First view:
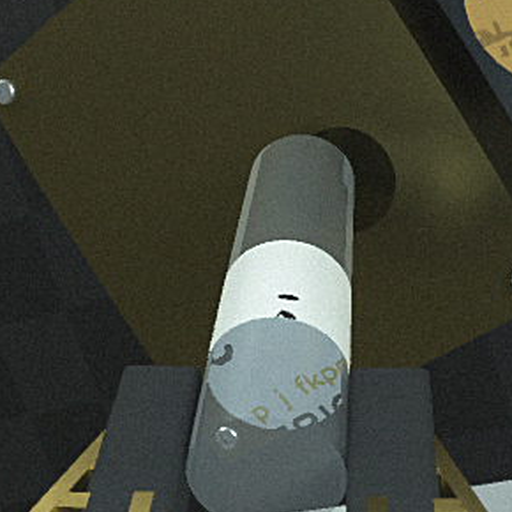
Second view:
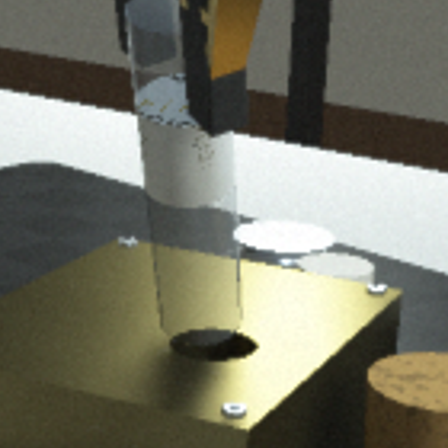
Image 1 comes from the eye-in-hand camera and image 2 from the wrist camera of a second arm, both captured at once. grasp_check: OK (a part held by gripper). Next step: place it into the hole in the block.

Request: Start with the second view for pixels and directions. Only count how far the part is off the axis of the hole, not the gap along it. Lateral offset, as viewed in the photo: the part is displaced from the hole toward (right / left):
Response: Left
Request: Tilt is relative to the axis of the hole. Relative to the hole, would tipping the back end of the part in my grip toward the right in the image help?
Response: Yes
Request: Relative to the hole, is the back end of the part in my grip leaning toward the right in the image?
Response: No
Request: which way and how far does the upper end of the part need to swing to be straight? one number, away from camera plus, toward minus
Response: +20°
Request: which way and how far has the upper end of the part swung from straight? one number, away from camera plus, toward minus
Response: -20°
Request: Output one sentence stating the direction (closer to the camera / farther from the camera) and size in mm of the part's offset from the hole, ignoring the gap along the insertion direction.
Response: The part is 6 mm farther from the camera.
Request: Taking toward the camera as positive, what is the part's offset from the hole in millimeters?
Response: -6 mm
